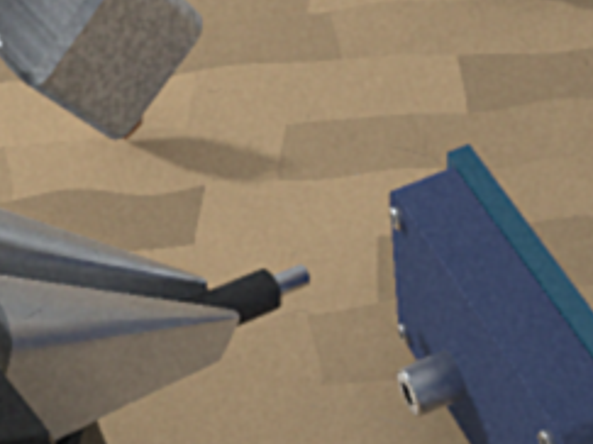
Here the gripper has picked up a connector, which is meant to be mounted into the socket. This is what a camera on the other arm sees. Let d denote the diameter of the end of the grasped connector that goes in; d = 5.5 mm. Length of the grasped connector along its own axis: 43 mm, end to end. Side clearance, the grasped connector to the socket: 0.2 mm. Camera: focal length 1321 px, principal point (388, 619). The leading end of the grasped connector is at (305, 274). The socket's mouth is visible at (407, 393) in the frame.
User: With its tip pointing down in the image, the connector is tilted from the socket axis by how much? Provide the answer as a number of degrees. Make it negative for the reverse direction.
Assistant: -2
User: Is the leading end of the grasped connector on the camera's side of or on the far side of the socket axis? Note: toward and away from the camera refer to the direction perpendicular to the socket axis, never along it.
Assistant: far side
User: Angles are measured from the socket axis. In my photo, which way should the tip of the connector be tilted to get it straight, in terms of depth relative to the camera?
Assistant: Toward the camera
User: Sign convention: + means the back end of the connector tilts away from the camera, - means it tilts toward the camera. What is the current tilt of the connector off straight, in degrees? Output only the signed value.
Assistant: -20
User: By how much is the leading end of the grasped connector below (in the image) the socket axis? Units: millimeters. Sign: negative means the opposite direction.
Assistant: -34.4
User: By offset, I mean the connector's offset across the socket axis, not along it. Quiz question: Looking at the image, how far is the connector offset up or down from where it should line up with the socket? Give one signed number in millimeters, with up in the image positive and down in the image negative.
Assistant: +34.4 mm
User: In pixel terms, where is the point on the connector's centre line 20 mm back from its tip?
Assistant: (238, 302)
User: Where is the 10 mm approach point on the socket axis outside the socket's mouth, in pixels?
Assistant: (368, 410)
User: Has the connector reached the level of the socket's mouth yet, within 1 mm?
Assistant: no
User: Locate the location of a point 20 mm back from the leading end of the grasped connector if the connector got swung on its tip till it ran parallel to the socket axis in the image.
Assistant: (229, 304)
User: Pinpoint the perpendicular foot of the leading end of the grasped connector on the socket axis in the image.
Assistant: (376, 406)
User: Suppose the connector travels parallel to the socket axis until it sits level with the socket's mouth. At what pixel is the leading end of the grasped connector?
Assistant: (336, 262)
